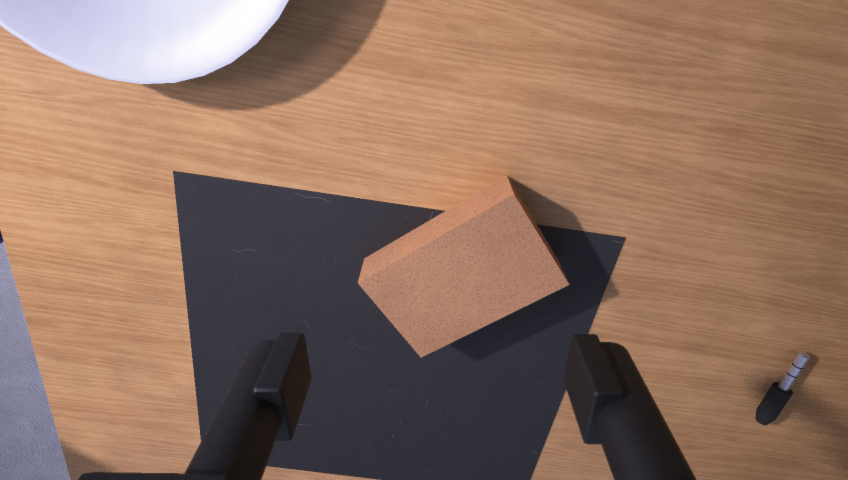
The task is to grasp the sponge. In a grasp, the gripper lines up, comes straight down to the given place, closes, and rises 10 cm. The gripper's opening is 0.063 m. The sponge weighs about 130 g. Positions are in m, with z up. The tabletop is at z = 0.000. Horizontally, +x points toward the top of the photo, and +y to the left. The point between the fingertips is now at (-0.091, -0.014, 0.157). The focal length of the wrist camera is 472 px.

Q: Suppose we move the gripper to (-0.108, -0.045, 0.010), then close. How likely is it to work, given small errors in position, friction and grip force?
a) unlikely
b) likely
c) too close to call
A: a

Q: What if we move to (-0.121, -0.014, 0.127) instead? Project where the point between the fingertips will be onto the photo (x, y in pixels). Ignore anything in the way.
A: (435, 366)

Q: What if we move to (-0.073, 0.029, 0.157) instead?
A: (252, 296)

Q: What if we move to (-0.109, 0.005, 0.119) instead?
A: (379, 322)

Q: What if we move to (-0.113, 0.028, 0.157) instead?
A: (279, 420)
